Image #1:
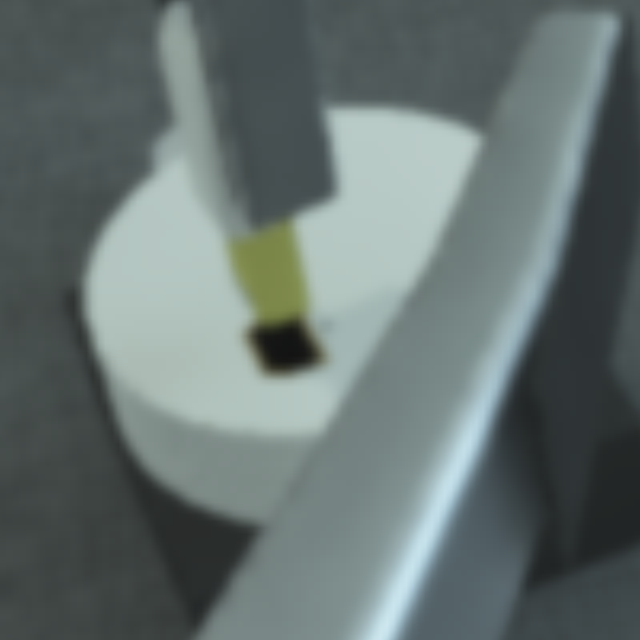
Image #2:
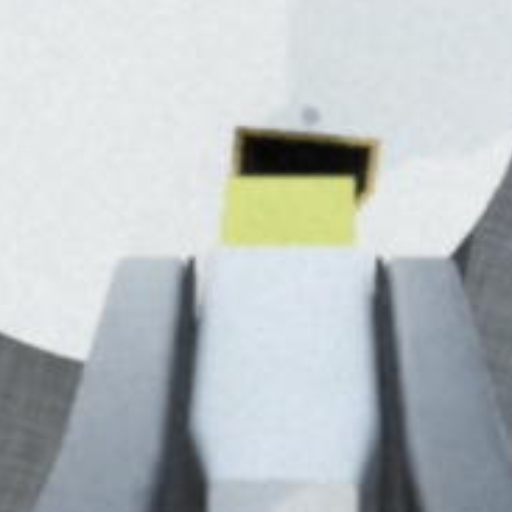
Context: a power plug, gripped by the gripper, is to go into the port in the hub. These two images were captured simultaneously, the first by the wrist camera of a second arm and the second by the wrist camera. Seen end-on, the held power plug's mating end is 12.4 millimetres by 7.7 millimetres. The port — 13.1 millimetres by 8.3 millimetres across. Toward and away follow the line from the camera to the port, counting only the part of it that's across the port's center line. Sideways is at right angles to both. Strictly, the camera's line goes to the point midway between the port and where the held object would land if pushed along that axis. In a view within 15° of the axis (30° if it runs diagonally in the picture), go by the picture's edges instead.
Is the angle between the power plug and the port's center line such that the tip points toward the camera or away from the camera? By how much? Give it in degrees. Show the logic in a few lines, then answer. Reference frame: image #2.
Tip at (288, 211)
30 mm back along its center line: (285, 382)
If it were straight, that would be at (289, 385)
The difference has a component of 3.1 px toward the camera
At about 9.87 px/mm, that's 3.1 / 9.87 = 0.3 mm
Its back end leans asin(0.3 / 30) = 1° that way, so its tip points away from the camera
Answer: away, 1 deg
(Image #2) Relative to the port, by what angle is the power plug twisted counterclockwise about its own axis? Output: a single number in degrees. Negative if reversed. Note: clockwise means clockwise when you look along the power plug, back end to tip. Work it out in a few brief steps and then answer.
Across its tip, its midline runs from (225, 211) to (352, 211)
Matched to the port, that would run from (225, 205) to (352, 217)
So it's rolled about 6° counterclockwise
Answer: 6
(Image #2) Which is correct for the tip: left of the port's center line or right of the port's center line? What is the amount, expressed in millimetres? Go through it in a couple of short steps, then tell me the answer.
Tip at (288, 211), port at (303, 176)
Gap along the axis ≈ 8.0 mm
Pushed straight in, it lands at (288, 173)
Its miss has a component of 14.3 px left
Scale that way ≈ 9.86 px/mm
Offset = 14.3 / 9.86 = 1.5 mm
Answer: left, 1.5 mm
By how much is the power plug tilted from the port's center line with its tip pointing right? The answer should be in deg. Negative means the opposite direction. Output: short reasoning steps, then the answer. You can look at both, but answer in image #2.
Tip at (288, 211)
30 mm back along its center line: (285, 382)
If it were straight, that would be at (289, 385)
The difference has a component of 3.7 px left
At about 11.96 px/mm, that's 3.7 / 11.96 = 0.3 mm
Its back end leans asin(0.3 / 30) = 1° that way, so its tip points right
Answer: 1
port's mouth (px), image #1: (282, 342)
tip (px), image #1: (271, 296)
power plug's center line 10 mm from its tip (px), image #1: (259, 243)
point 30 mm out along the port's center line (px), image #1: (246, 185)
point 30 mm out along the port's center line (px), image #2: (305, 337)
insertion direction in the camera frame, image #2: [0.00, -0.53, 0.85]
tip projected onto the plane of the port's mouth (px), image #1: (280, 335)
